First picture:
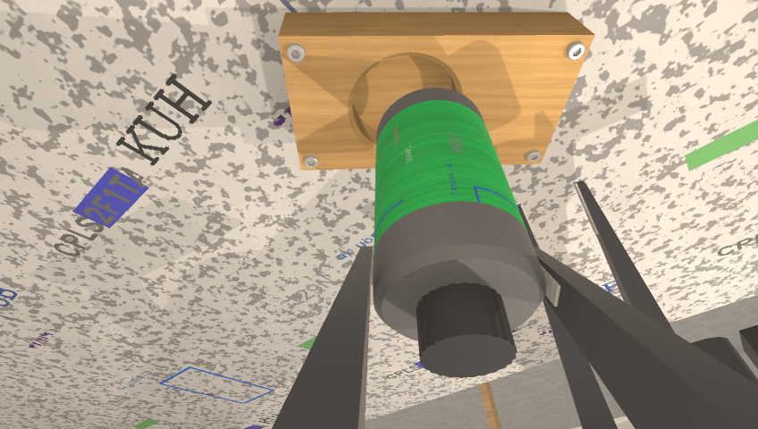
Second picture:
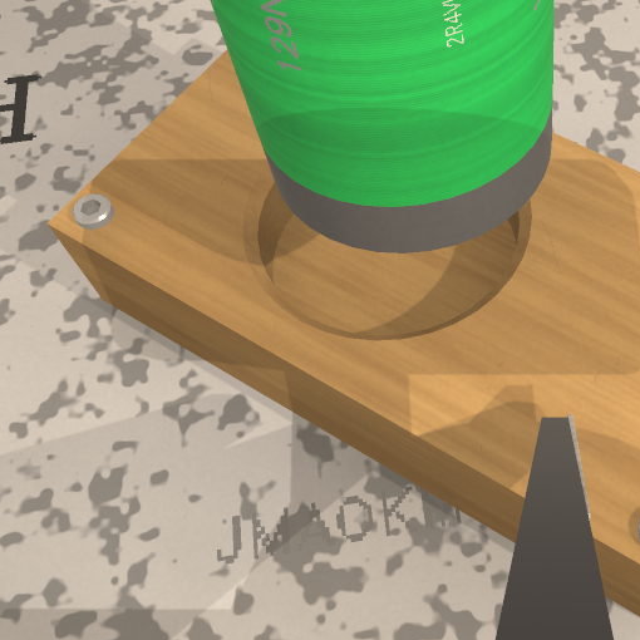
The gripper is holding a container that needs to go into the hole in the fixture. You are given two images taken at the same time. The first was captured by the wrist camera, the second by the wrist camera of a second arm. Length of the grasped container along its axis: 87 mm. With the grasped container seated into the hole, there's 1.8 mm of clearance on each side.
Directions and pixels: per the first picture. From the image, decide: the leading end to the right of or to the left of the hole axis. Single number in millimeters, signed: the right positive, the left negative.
7

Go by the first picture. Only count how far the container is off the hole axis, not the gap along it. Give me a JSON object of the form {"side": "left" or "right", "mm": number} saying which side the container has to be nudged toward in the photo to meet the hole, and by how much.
{"side": "left", "mm": 7}

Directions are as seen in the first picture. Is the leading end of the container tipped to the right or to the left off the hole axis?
right

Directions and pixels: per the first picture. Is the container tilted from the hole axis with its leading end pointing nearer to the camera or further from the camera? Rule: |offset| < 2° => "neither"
further

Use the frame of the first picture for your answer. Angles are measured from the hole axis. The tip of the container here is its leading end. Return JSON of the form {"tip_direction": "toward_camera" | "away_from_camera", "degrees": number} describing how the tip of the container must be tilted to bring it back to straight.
{"tip_direction": "toward_camera", "degrees": 4}
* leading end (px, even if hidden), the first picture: (429, 135)
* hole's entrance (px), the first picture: (405, 110)
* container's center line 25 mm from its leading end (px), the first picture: (436, 176)
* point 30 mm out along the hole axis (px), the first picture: (415, 154)
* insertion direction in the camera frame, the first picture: [-0.07, -0.72, 0.69]
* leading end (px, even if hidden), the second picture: (413, 153)
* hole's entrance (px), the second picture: (388, 214)
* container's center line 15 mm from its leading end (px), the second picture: (400, 71)
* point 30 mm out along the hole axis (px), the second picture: (365, 82)
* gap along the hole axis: 19 mm
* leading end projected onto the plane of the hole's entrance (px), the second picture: (423, 230)
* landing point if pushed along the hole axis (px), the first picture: (421, 109)
